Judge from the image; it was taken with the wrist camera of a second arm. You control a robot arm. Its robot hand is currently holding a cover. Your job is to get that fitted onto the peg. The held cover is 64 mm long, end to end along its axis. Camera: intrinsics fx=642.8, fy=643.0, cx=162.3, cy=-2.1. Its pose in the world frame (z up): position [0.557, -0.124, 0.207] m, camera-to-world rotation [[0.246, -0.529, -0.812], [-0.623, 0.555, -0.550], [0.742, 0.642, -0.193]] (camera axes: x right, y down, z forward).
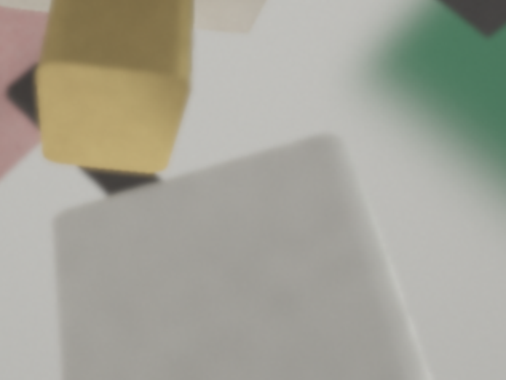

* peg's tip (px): [109, 125]
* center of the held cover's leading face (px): [237, 219]
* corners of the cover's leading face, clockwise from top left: [42, 214], [338, 126], [376, 222], [176, 275]
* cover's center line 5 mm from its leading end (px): [257, 304]
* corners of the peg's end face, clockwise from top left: [35, 60], [195, 77], [165, 174], [42, 162]
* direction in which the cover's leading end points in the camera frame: [-0.16, -0.80, 0.57]
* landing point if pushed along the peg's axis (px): [236, 142]
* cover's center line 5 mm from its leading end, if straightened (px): [239, 304]
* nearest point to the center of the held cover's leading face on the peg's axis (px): [100, 202]
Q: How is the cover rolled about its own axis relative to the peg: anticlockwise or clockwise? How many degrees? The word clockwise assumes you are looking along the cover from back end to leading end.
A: 27.8° anticlockwise
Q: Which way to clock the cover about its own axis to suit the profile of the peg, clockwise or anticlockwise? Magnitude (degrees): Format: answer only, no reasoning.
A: 27.8° clockwise
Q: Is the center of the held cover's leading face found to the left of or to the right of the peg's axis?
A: right
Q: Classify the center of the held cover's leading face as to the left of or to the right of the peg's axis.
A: right
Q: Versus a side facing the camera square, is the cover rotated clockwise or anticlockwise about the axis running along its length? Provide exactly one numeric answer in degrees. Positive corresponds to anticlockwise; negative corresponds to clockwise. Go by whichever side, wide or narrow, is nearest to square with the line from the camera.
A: 11.7
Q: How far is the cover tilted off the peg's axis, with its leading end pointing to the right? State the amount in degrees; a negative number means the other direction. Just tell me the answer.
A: -12.5
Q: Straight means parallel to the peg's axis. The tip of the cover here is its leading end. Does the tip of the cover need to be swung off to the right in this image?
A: Yes.
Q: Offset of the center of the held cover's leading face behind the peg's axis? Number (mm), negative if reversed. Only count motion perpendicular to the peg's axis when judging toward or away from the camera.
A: 2
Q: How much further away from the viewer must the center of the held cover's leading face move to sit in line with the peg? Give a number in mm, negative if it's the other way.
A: -2
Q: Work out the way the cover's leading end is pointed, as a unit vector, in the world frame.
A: [-0.08, -0.66, -0.75]
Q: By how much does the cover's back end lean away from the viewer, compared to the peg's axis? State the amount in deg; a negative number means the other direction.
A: 2.4
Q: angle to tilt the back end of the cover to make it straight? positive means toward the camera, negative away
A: +2.4°
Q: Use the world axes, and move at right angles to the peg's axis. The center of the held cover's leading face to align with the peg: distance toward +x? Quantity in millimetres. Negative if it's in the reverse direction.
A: -1
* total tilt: 12.8°
